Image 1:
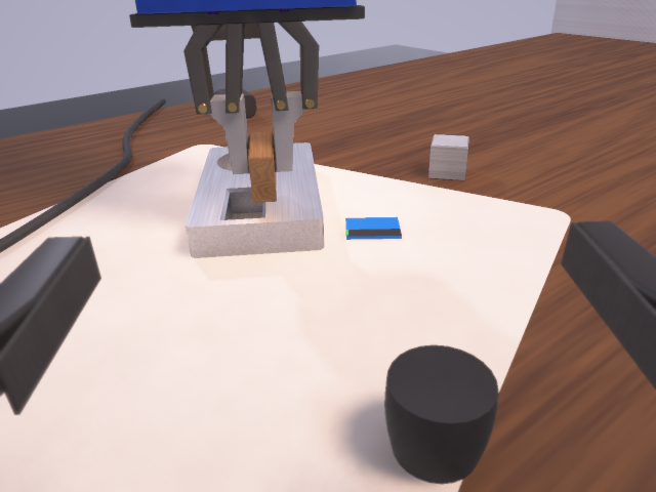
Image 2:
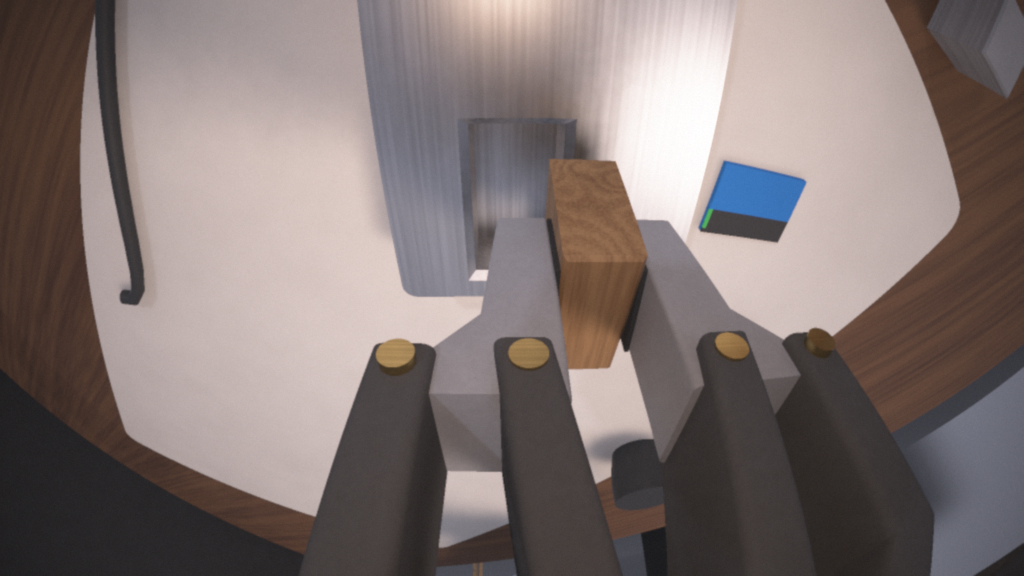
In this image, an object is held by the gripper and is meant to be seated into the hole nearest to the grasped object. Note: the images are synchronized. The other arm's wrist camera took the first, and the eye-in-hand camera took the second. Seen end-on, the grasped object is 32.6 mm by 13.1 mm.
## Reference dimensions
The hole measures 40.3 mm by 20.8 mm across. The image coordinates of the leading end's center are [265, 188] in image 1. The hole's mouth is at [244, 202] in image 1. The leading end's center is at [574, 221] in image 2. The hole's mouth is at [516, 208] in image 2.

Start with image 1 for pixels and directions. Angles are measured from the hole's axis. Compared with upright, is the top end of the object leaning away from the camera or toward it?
toward
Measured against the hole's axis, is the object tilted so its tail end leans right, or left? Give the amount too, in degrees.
0 deg
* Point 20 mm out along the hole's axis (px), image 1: [241, 169]
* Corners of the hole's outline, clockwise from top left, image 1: [229, 189], [263, 187], [261, 216], [223, 218]
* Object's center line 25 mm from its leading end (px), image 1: [261, 148]
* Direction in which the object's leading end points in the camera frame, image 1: [0.01, 0.80, 0.60]
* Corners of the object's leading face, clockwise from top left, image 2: [552, 160], [611, 161], [591, 270], [543, 270]
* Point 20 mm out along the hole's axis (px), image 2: [518, 261]
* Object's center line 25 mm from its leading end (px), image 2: [589, 312]
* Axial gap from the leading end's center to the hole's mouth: 7.6 mm
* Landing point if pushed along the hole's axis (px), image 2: [570, 203]
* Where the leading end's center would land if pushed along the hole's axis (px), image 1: [266, 200]
